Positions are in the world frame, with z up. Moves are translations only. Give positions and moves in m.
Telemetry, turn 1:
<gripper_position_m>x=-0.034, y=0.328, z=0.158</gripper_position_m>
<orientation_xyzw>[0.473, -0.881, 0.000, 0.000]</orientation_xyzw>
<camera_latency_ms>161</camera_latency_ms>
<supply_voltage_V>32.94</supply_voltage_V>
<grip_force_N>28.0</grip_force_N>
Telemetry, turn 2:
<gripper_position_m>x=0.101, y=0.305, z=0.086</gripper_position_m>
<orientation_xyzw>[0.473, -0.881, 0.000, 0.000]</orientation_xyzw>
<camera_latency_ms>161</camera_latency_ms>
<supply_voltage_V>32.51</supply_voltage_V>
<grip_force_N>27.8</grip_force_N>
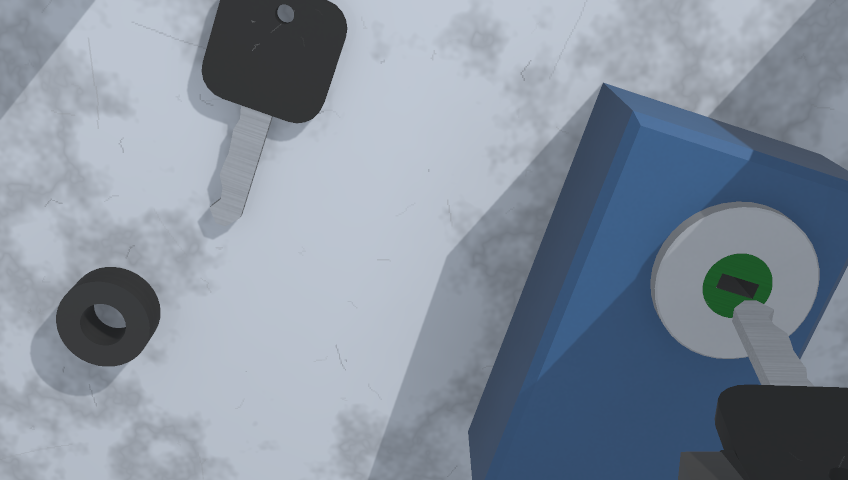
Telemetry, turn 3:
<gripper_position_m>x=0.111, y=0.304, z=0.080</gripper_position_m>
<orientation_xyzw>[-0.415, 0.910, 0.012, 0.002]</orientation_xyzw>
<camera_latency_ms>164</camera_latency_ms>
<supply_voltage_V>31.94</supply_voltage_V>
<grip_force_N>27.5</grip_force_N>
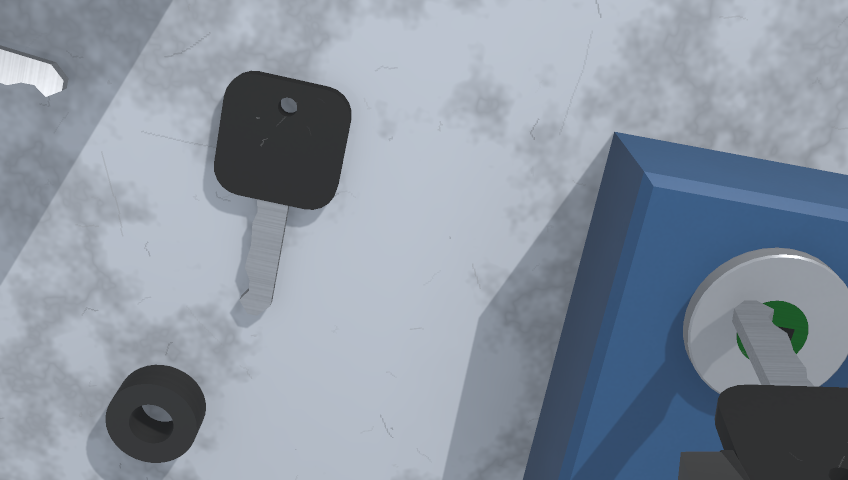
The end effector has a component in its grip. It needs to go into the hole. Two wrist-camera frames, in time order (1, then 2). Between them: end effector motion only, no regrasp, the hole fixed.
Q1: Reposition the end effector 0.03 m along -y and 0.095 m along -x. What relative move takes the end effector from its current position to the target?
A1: x=-0.095, y=-0.030, z=0.000
